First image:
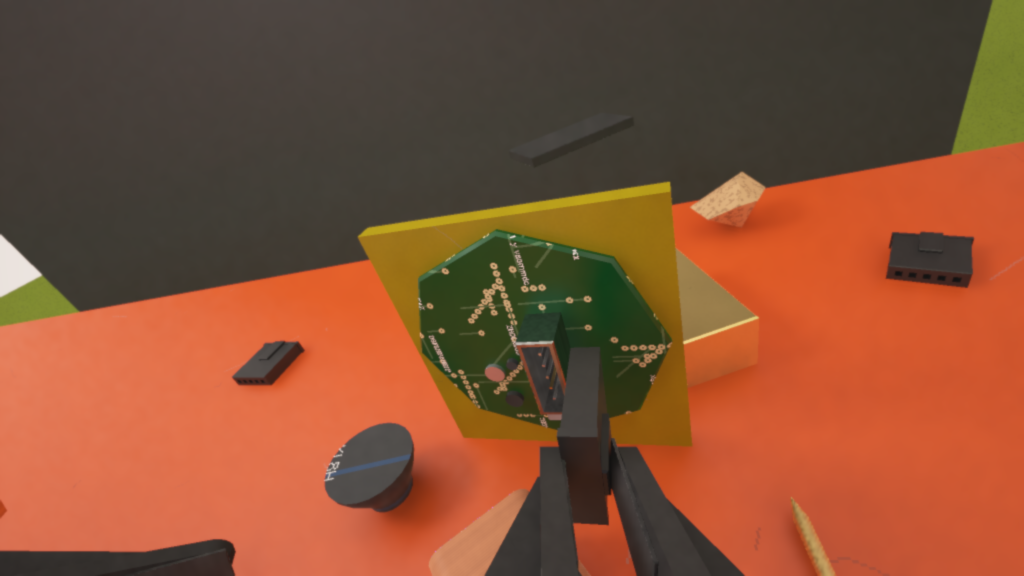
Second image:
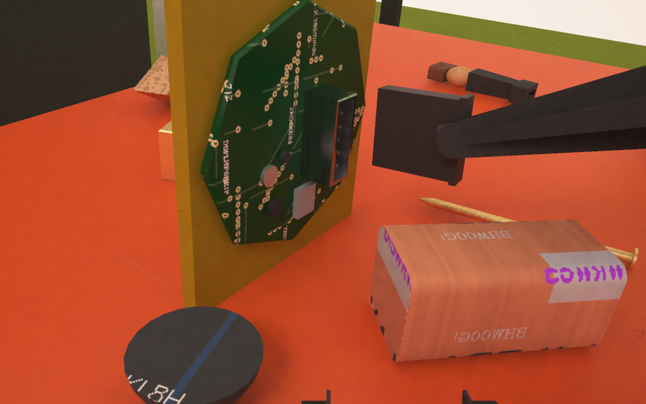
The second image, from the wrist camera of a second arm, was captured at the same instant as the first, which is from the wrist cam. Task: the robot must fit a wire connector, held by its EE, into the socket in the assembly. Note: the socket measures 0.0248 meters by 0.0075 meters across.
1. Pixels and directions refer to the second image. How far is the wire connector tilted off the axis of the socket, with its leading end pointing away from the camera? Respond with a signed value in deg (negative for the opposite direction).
-2.4

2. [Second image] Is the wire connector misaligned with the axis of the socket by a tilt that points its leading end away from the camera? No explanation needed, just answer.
No

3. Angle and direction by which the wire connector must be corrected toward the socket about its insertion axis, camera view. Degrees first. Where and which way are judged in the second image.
4.1° counterclockwise

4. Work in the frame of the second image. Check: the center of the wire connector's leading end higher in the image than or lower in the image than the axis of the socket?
Higher

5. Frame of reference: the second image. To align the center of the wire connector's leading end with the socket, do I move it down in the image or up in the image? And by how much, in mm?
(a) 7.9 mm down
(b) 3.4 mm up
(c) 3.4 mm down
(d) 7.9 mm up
a

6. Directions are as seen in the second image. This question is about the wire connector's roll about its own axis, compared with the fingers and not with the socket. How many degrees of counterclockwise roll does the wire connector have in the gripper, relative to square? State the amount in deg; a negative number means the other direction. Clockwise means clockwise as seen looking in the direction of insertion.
9.5

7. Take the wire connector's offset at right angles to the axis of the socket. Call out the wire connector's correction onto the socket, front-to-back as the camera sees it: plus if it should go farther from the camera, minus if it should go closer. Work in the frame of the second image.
-10.5 mm

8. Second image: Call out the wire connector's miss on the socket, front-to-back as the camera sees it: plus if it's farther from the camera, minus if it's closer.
+10.5 mm

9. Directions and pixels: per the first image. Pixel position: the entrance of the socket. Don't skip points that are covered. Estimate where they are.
(546, 381)

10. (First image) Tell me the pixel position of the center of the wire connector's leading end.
(590, 386)

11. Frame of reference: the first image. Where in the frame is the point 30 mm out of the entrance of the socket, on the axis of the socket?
(518, 488)

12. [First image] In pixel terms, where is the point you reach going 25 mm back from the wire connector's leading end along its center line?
(584, 475)

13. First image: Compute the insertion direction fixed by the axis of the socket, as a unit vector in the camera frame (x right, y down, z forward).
[0.22, -0.58, 0.78]

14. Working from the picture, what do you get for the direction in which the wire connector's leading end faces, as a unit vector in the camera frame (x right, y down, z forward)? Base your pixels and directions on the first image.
[0.17, -0.50, 0.85]

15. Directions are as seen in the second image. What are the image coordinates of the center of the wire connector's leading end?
(379, 125)

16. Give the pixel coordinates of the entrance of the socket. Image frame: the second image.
(343, 141)

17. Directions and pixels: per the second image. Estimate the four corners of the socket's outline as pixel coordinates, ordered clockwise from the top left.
(340, 104), (354, 98), (346, 174), (333, 182)

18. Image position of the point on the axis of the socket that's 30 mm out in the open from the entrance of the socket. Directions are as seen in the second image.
(435, 173)

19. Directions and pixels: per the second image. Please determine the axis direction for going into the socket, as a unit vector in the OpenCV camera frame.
[-0.81, -0.34, 0.48]

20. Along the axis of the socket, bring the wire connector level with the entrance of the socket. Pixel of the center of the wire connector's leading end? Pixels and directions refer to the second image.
(367, 121)

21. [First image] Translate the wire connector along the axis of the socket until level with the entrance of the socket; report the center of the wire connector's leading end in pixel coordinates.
(592, 373)
